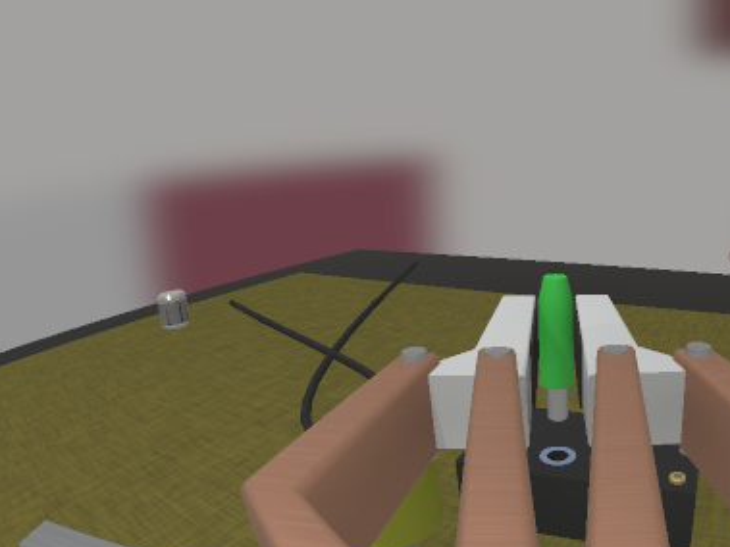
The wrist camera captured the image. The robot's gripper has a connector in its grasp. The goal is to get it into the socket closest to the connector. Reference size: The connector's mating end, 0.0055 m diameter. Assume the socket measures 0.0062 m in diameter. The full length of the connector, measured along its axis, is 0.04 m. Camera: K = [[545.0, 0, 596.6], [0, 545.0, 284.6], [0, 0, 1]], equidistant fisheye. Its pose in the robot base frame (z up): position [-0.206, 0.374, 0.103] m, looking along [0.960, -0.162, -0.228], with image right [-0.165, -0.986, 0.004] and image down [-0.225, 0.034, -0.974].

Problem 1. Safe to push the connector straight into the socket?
Yes. It's lined up and straight, so guide it straight in.
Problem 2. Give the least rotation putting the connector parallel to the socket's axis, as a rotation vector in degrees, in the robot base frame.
[0, 0, 0]
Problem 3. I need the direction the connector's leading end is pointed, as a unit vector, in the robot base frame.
[0.00, 0.00, -1.00]
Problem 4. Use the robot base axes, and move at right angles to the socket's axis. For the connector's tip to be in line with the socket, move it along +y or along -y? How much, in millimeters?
+y, 0.4 mm
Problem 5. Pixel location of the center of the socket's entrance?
(557, 455)
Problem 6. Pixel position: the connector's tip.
(558, 418)
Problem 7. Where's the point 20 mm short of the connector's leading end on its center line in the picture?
(556, 351)
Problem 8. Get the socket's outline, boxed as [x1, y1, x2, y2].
[547, 450, 568, 461]
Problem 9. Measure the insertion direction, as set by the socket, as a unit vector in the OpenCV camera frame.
[0.00, 0.97, 0.23]
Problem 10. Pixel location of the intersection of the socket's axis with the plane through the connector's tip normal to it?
(556, 418)
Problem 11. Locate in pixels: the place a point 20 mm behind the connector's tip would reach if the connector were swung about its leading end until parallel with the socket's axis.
(556, 351)
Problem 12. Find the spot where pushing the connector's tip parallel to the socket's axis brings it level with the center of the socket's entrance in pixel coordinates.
(559, 455)
